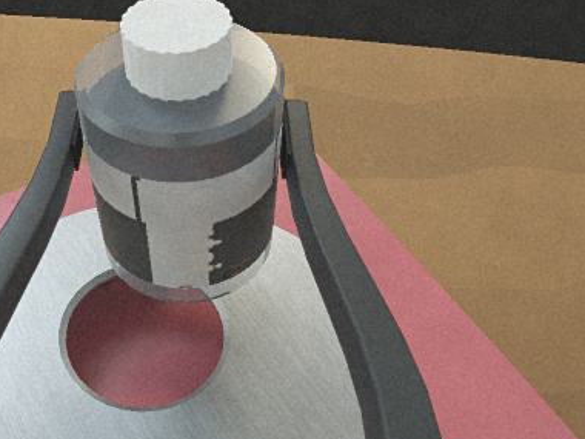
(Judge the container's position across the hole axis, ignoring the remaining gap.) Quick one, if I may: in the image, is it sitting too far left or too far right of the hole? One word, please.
right

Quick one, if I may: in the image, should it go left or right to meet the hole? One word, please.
left

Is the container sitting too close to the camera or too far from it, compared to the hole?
Too far

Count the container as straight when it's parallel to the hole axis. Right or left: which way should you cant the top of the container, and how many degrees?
Right, 2 degrees

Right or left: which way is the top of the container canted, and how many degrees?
Left, 2 degrees

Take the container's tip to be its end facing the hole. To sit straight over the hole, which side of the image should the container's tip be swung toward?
Left

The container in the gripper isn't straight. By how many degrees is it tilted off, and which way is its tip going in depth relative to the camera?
2°, tip toward the camera
